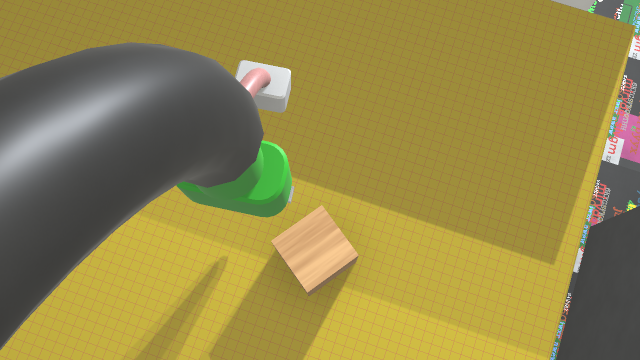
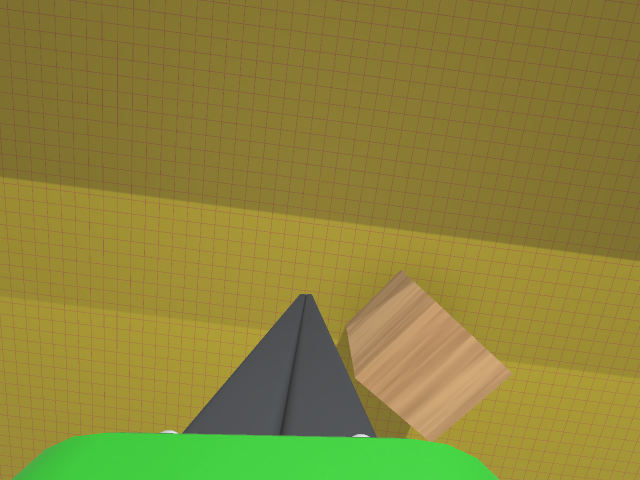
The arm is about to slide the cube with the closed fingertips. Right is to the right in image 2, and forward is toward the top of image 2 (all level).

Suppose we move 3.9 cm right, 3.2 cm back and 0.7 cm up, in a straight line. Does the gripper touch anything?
Yes.

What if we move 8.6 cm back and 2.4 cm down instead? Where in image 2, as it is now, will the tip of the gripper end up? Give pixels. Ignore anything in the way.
[309, 396]

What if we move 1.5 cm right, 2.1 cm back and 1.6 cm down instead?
[330, 320]

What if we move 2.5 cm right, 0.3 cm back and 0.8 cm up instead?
[349, 310]
